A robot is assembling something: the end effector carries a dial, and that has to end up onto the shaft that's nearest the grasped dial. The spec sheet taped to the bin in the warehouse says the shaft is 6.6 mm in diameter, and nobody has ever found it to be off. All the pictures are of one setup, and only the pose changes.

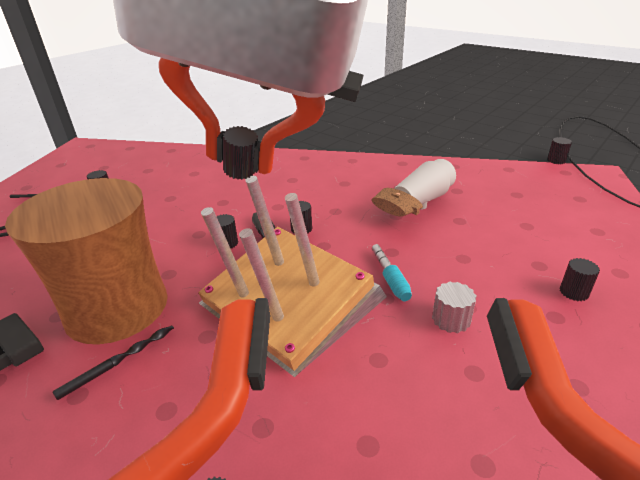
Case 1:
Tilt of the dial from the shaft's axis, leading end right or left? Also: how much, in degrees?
16.7° left
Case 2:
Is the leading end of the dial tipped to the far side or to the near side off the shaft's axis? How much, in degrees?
10.8° to the far side
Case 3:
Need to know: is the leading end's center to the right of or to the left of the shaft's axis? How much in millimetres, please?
4.3 mm left
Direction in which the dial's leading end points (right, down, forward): [-0.16, 0.66, 0.74]

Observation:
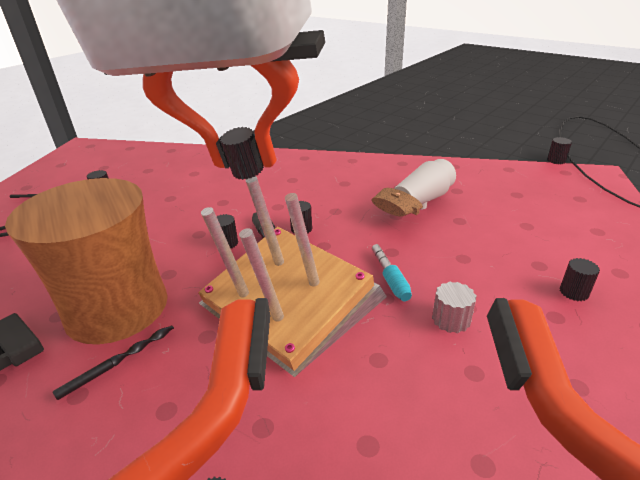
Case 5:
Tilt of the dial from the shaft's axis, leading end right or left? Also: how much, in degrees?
0.0°
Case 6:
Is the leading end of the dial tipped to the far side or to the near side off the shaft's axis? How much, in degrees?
0.0°
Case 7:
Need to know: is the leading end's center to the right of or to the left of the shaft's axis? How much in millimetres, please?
0.0 mm
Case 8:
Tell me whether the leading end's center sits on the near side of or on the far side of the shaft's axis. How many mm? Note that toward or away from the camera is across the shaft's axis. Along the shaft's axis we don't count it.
0.0 mm
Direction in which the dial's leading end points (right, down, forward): [0.17, 0.72, 0.68]

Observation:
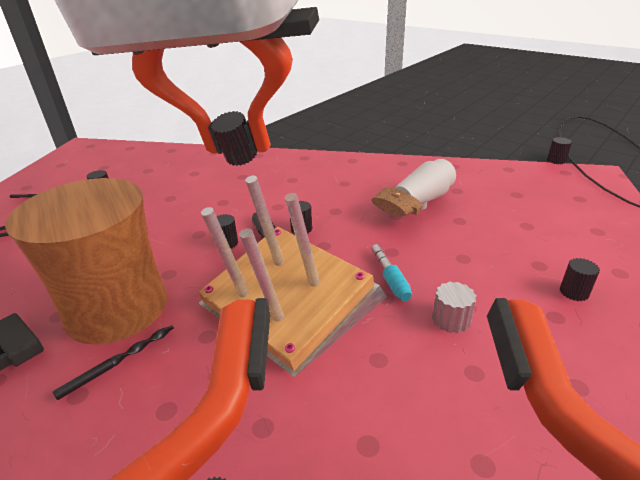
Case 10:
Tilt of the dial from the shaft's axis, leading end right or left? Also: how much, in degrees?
3.2° right
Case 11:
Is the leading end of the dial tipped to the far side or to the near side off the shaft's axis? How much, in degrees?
6.1° to the far side
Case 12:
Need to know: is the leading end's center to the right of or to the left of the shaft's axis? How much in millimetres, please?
0.6 mm left
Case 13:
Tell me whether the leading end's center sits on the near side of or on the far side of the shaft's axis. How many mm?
1.3 mm to the far side
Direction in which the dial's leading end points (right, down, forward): [0.19, 0.63, 0.76]

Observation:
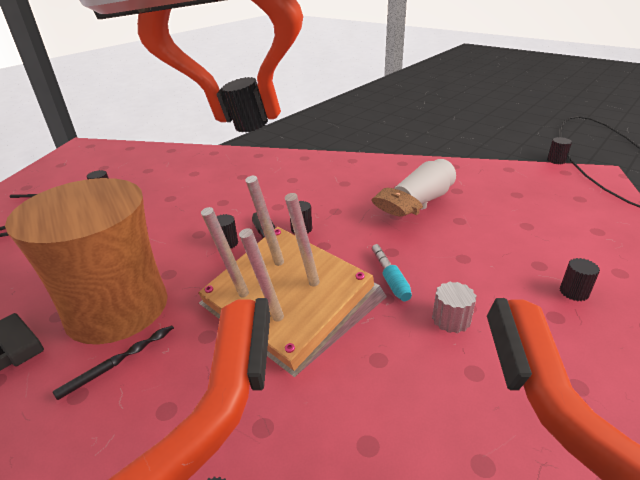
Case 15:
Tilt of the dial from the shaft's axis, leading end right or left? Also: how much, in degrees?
0.8° right
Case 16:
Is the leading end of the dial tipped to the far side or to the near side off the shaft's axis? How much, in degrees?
5.2° to the near side
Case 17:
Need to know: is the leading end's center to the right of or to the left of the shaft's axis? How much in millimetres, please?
9.2 mm right
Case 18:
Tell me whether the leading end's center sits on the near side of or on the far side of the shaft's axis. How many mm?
3.4 mm to the far side
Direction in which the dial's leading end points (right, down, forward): [0.21, 0.77, 0.61]

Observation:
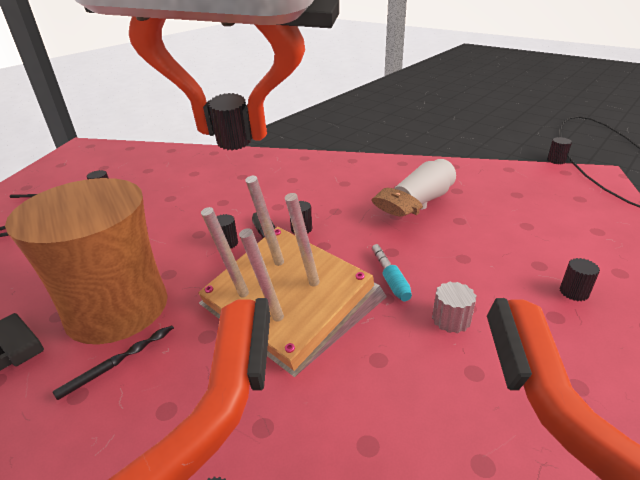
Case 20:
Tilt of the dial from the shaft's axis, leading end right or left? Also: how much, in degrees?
7.6° left
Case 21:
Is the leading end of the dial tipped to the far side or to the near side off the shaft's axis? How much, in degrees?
4.5° to the far side
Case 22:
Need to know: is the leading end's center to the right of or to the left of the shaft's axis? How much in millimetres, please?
2.0 mm left
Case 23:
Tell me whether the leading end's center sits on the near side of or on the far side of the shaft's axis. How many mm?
3.0 mm to the near side
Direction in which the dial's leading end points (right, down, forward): [0.02, 0.70, 0.71]

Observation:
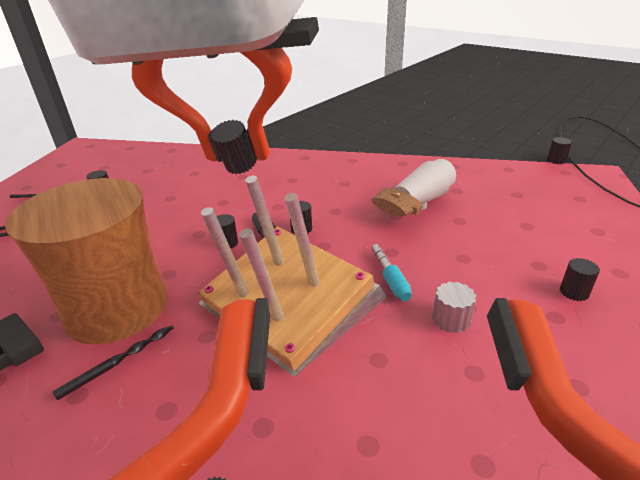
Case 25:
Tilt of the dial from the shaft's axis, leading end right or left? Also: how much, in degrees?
3.1° right
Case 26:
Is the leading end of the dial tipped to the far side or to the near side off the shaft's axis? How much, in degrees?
8.5° to the far side
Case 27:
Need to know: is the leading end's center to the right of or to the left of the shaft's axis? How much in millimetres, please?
2.3 mm left
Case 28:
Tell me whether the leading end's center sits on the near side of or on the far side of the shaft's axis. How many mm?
1.3 mm to the near side
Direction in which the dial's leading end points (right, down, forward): [0.17, 0.60, 0.78]

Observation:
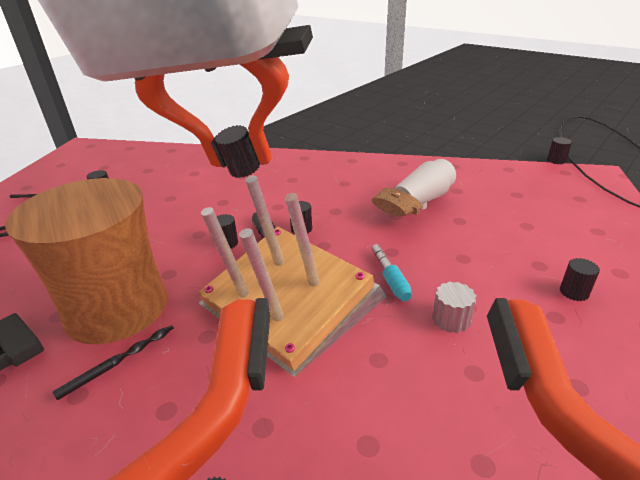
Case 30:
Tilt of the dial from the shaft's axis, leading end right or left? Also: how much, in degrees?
3.0° right
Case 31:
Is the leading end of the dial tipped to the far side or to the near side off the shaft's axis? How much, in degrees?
0.4° to the far side
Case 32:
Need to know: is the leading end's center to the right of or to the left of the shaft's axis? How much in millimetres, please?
1.3 mm left
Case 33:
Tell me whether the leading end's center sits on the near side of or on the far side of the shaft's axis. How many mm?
1.9 mm to the far side
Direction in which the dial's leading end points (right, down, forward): [0.22, 0.69, 0.69]

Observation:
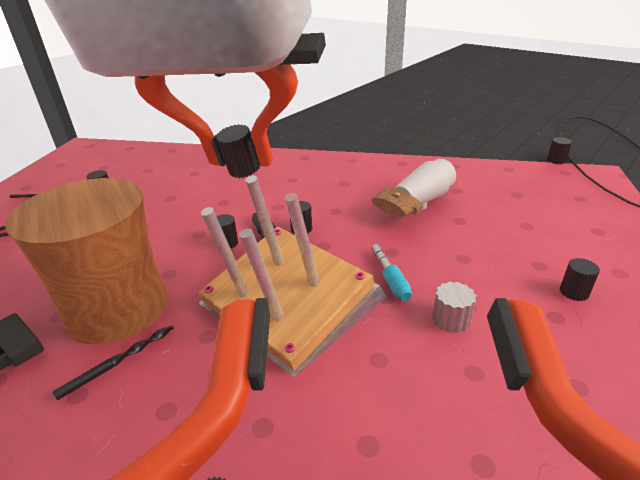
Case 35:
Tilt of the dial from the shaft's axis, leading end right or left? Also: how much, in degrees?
0.0°
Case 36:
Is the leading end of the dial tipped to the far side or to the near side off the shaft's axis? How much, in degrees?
0.0°
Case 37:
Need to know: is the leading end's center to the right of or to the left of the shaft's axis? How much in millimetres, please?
1.5 mm left
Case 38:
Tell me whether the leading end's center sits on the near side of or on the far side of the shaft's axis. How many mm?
2.4 mm to the near side
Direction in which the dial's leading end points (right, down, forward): [0.17, 0.72, 0.68]
